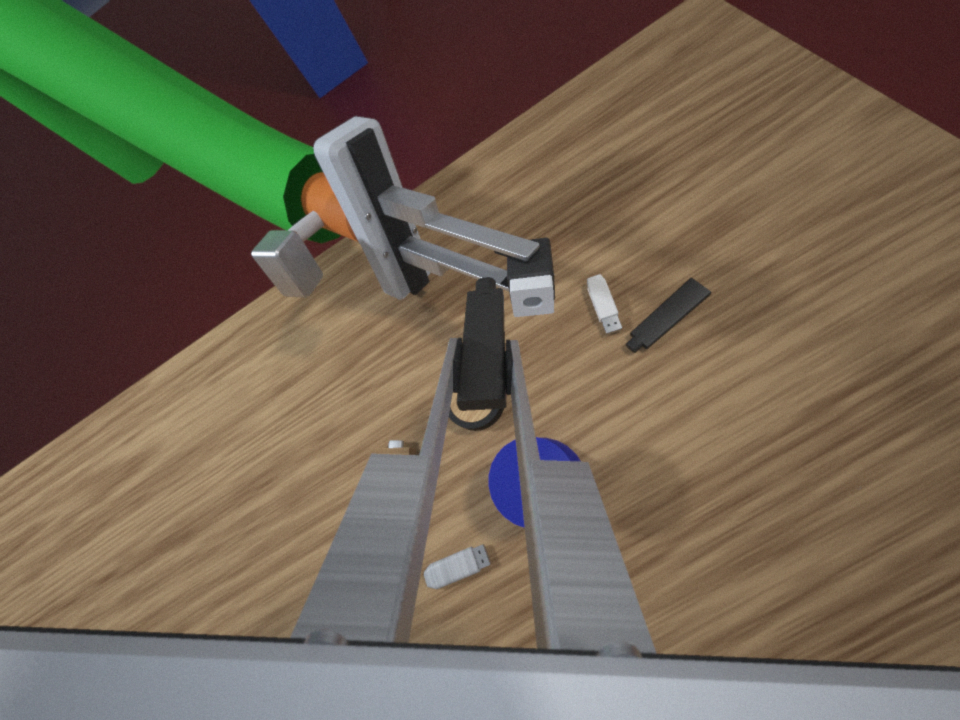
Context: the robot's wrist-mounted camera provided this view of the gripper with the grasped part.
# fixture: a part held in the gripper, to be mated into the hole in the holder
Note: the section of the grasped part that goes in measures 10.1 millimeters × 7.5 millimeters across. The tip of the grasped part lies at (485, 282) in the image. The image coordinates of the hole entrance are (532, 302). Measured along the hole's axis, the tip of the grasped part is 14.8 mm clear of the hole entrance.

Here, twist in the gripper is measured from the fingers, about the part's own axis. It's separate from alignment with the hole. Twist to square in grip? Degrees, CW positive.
+10.4°
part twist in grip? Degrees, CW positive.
-10.4°
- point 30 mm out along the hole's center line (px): (535, 342)
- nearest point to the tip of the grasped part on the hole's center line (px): (533, 321)
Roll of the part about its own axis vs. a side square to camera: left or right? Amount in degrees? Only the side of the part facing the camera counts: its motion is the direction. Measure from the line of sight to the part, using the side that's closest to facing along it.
10.4° left
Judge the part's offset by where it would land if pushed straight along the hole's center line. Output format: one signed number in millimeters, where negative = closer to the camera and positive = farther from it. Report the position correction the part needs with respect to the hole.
29.0
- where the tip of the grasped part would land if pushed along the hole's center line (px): (486, 263)
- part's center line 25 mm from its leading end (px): (484, 320)
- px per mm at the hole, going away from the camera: 1.3
